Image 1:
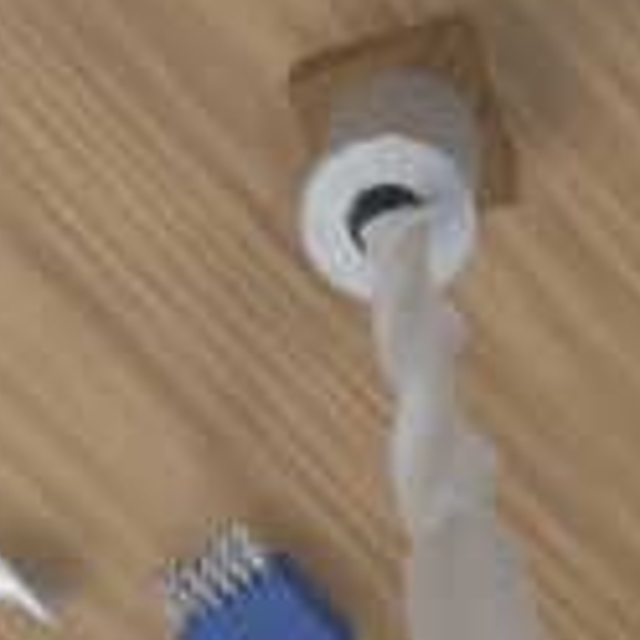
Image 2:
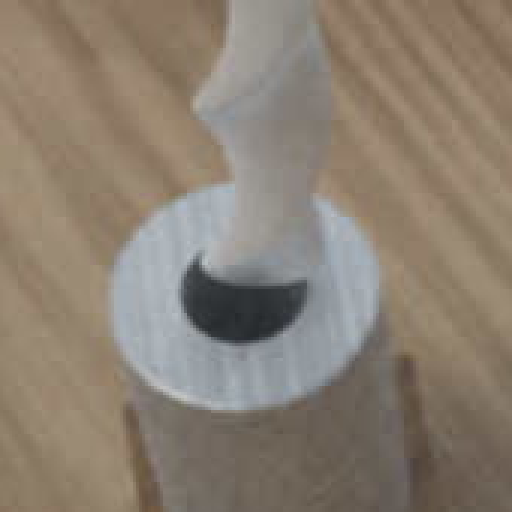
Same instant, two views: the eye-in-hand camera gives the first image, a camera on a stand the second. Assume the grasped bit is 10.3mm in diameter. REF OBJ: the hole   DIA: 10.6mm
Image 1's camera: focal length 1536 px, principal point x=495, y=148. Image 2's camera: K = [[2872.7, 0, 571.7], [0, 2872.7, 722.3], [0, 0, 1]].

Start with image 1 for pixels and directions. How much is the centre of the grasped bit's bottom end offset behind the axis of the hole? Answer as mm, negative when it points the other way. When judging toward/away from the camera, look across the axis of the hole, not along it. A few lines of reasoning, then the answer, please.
Image 1: leading end at x=401, y=225, hole at x=388, y=222
Image 2: leading end at x=263, y=260, hole at x=243, y=290
Let g be the gap along the axis, d the offset away from image 1's camera, and s the offset to the right in image 1
s ≈ 1.7 mm
In image 1 it looks 0.0 mm out along the axis: 0.34 g + 0.94 d - 0.01 s = 0.0
In image 2 it looks 2.0 mm out along the axis: 0.57 g - 0.72 d - 0.4 s = 2.0
Solving: g = 3.2 mm, d = -1.2 mm
So: -1.2

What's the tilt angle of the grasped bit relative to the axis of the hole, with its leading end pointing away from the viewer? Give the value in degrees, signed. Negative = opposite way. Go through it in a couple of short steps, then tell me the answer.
If it were straight, the grasped bit would be seen about 20° from end-on
It's seen about 27° from end-on
Its back end leans 27 - 20 = 7° away from the viewer, so its leading end points toward the viewer
So: -7

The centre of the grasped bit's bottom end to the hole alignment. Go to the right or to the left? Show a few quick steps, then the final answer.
Leading end at x=401, y=225, hole at x=388, y=222
Gap along the axis ≈ 3.3 mm
Pushed straight in, it lands at x=403, y=216
Its miss has a component of 13.4 px to the right
Scale that way ≈ 7.95 px/mm
Offset = 13.4 / 7.95 = 1.7 mm
So: left

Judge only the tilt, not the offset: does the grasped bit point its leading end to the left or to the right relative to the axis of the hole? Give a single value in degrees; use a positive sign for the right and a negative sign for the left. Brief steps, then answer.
Leading end at x=401, y=225
50 mm back along its center line: x=444, y=463
If it were straight, that would be at x=371, y=405
The difference has a component of 83.2 px to the right
At about 10.69 px/mm, that's 83.2 / 10.69 = 7.8 mm
Its back end leans asin(7.8 / 50) = 9° that way, so its leading end points to the left
So: -9

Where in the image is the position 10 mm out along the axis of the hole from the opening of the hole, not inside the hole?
x=383, y=250

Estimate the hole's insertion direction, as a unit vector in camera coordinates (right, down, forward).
[0.00, -0.29, 0.96]

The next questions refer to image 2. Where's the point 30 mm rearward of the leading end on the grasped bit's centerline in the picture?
x=262, y=74

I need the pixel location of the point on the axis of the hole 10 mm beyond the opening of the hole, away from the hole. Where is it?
x=228, y=218

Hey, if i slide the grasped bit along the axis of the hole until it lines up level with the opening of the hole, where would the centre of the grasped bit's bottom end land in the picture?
x=267, y=283
